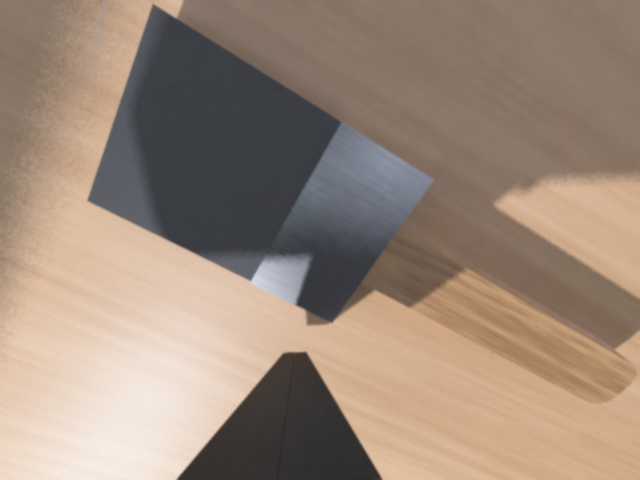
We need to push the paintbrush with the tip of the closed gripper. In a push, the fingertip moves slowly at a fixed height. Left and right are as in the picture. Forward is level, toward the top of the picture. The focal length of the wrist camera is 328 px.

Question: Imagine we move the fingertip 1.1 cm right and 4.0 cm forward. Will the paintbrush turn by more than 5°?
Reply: Yes.

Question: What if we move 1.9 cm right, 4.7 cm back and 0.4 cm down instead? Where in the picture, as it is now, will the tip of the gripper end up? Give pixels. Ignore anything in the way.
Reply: (349, 450)

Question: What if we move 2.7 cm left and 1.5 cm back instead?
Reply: (215, 393)

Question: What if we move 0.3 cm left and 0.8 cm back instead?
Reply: (287, 377)
